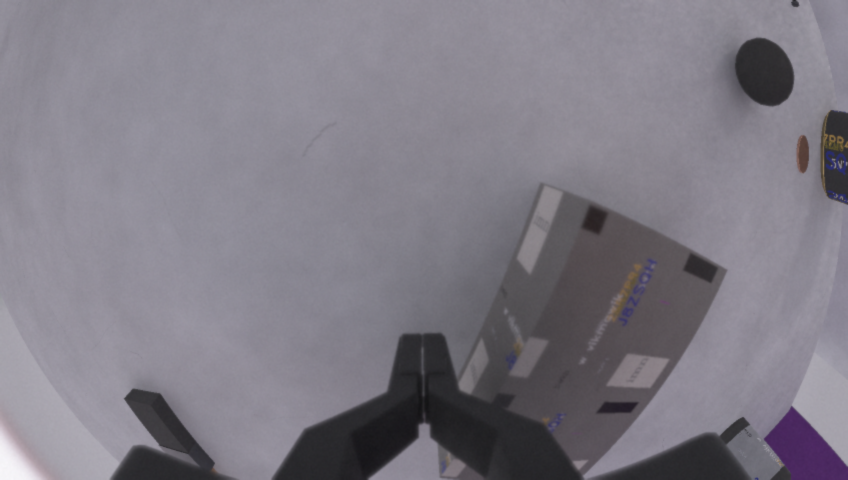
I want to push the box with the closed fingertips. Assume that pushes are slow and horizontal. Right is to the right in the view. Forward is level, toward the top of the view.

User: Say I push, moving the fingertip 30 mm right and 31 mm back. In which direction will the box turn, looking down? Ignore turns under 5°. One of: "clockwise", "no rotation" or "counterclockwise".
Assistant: counterclockwise

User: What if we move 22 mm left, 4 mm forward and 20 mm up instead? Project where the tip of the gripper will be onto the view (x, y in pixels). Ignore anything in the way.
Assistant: (343, 393)

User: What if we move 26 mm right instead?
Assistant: (497, 357)

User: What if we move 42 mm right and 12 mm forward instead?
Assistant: (548, 326)
